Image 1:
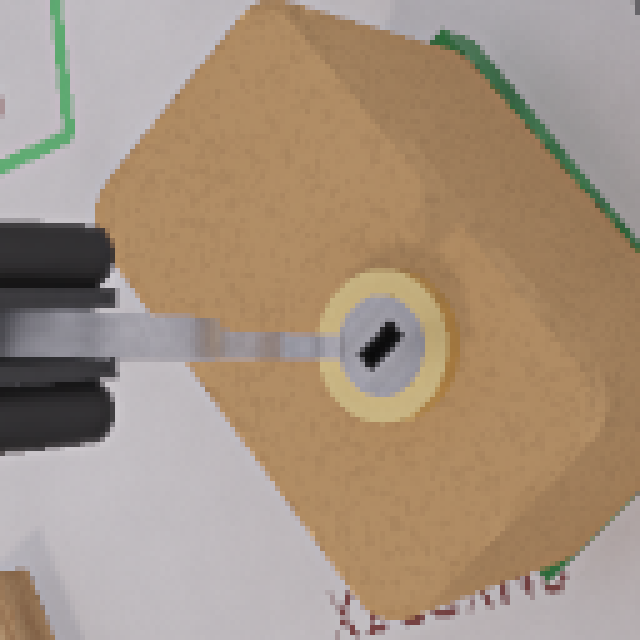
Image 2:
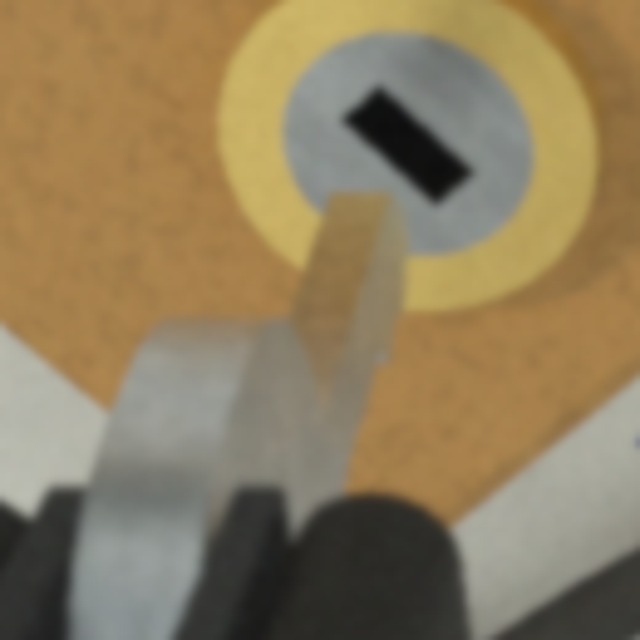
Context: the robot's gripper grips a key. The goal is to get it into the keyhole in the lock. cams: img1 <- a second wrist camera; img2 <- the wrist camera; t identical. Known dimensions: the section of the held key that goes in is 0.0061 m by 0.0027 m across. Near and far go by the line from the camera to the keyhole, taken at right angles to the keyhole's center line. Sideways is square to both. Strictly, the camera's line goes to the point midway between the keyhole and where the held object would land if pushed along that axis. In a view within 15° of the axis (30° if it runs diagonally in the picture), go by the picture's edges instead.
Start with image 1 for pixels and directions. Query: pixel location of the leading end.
(338, 348)
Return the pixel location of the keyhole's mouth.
(381, 345)
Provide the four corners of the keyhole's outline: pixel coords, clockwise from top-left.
(390, 318), (405, 336), (371, 373), (357, 354)
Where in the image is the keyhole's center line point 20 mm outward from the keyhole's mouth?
(271, 352)
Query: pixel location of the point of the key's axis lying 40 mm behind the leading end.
(47, 339)
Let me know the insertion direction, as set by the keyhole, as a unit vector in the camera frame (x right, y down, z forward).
[0.38, 0.05, 0.92]
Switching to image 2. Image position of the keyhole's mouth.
(408, 146)
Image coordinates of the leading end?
(376, 224)
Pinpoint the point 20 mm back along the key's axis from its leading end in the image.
(311, 436)
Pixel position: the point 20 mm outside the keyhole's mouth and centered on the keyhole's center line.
(325, 350)
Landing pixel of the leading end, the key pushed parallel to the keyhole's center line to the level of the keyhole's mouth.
(408, 146)
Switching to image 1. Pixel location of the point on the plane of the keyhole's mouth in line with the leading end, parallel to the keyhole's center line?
(381, 345)
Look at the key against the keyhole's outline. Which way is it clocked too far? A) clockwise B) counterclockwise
A
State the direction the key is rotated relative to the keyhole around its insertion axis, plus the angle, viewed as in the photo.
clockwise, 41.8°
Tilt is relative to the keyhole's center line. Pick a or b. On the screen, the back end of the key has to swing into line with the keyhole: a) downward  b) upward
a
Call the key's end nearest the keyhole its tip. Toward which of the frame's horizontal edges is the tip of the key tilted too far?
Toward the bottom edge
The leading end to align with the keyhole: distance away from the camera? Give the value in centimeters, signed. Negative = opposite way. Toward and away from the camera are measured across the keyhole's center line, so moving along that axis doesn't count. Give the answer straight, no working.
0.00
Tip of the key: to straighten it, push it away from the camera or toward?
Away
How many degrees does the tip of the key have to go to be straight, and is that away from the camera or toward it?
2.0°, away from the camera
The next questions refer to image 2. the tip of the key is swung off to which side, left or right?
left
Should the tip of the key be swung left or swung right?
It should be swung right.
